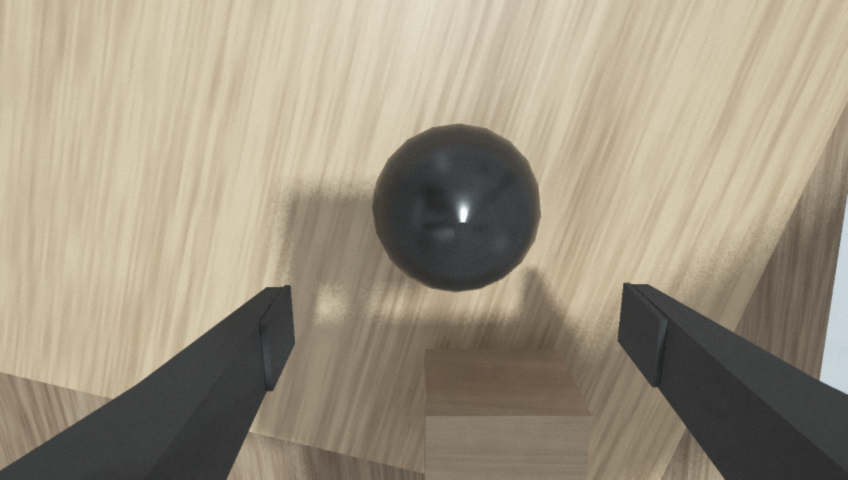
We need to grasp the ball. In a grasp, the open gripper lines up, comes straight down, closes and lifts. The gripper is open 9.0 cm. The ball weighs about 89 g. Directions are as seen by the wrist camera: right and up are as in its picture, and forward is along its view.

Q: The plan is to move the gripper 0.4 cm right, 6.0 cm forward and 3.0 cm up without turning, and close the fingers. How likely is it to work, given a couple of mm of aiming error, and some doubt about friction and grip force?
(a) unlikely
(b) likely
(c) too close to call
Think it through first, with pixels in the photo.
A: Open fingertips: [339, 214] and [574, 212]
Their height above the table: 4.0 cm
Way in: clear.
The fingers overlap it by 2.6 cm from their tips.
Width at the pads: 6.3 cm
Once gripped, the pads press on it about 10° from head-on.
Weight: about 89 g
Center of mass: [456, 208], 0.0 cm horizontally from the middle of where it's gripped
The pads can hold that.
Answer: b
